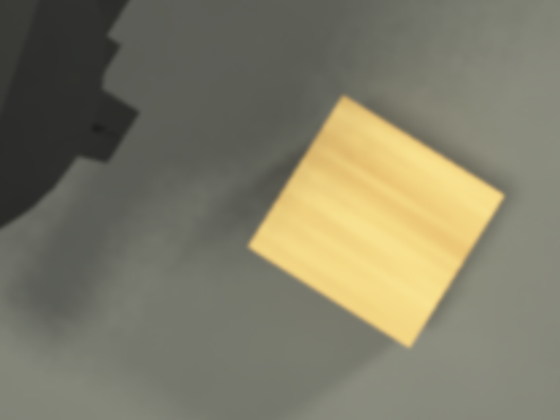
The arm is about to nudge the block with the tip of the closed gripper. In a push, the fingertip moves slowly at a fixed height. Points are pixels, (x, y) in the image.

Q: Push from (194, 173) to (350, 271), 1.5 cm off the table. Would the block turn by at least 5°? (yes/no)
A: yes
